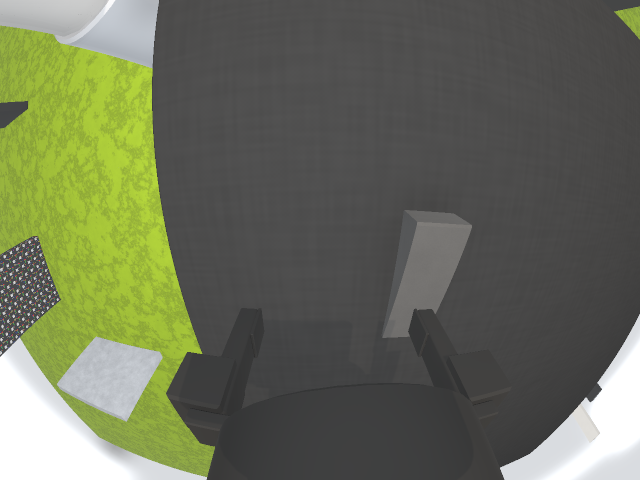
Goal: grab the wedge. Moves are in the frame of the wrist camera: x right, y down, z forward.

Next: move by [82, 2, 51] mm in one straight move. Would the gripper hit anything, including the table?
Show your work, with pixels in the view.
Path of the gripper's tip: [338, 322] to [448, 295]
Height above the table: 53 mm to 6 mm
After 87 mm, a finger hits the wedge at [393, 305].
Answer: Yes.

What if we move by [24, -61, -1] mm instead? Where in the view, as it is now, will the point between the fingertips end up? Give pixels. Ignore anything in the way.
[392, 188]

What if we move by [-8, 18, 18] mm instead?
[320, 343]

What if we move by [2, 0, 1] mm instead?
[342, 321]

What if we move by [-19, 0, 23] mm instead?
[299, 309]

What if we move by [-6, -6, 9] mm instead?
[324, 305]

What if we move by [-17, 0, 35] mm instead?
[305, 303]

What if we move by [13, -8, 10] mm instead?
[364, 299]
